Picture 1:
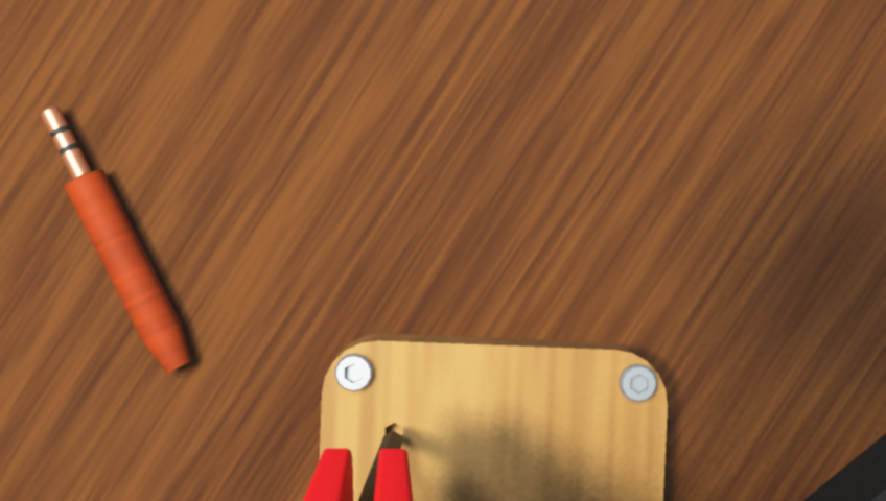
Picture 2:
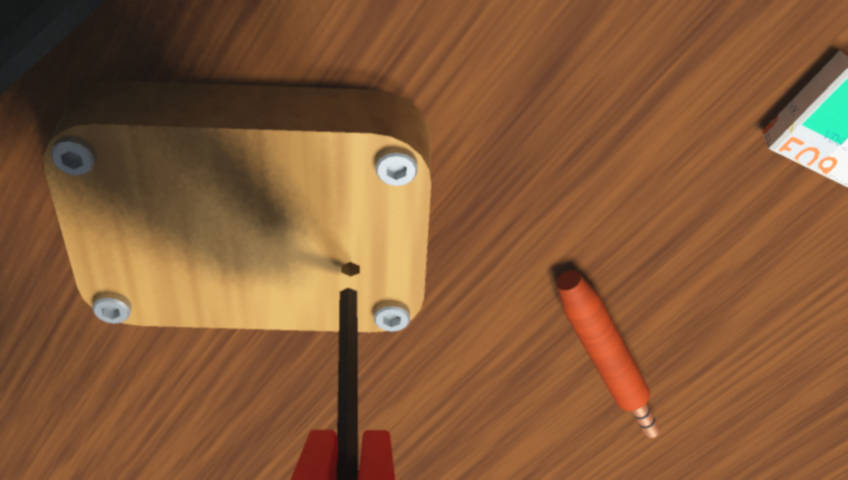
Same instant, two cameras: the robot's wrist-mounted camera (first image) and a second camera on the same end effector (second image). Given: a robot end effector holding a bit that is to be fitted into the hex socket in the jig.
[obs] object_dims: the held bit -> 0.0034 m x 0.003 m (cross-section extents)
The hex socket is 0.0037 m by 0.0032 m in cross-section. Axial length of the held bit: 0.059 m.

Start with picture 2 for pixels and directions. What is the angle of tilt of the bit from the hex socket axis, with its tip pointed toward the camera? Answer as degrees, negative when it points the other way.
-3
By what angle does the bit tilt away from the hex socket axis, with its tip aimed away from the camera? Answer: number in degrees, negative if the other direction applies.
3
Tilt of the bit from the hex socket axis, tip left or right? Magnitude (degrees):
left, 3°
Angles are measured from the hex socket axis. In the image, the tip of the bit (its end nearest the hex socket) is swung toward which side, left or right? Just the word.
left
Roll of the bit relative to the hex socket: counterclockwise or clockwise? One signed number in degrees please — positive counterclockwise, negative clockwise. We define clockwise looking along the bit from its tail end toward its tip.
2
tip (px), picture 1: (392, 440)
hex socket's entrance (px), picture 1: (394, 433)
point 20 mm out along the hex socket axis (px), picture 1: (389, 459)
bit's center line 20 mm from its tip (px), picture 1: (380, 474)
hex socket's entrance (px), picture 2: (350, 269)
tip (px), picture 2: (348, 294)
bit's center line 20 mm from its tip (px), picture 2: (348, 385)
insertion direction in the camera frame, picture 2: [0.00, -0.68, 0.73]
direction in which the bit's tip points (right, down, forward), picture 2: [-0.05, -0.65, 0.76]
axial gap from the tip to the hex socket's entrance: 5.8 mm
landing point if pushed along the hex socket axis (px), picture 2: (350, 269)
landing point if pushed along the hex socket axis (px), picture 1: (394, 433)
